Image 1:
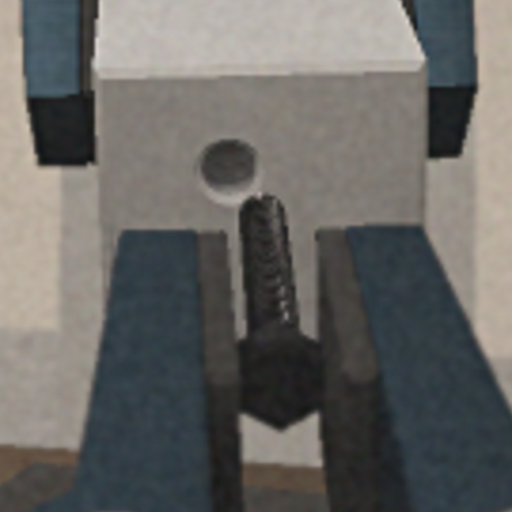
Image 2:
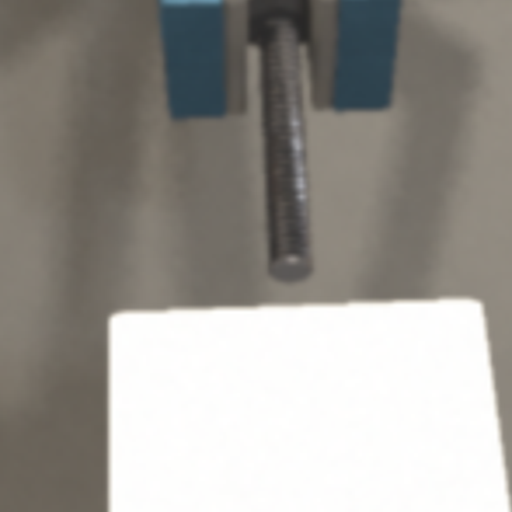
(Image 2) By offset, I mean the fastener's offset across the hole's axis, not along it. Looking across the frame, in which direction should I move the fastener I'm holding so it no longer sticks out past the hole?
To the right.
